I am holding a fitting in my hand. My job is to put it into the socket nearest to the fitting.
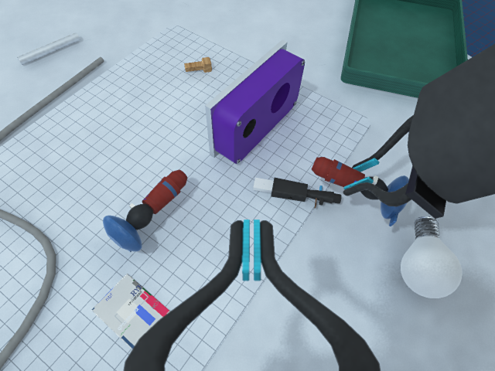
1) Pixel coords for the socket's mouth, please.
[249, 128]

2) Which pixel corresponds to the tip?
[313, 163]

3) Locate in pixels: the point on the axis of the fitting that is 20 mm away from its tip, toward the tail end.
[338, 173]

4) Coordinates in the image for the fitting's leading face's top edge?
[316, 157]

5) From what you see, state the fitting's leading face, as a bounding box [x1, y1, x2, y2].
[311, 157, 316, 169]

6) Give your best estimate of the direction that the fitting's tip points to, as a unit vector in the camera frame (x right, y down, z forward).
[-0.91, -0.40, 0.14]

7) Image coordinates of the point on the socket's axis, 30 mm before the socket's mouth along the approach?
[279, 146]

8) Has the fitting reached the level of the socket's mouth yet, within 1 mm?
No

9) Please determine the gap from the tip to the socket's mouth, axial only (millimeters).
61.8

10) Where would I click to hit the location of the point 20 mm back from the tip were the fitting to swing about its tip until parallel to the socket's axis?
[336, 176]

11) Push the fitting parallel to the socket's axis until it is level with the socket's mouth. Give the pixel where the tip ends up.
[249, 124]

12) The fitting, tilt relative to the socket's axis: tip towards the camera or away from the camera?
Towards

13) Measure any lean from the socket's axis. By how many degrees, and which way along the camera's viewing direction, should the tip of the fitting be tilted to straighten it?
11° away from the camera

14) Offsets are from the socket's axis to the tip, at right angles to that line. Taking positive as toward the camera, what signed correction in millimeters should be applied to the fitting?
-3.3 mm

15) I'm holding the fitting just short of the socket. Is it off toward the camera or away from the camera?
It's off toward the camera.
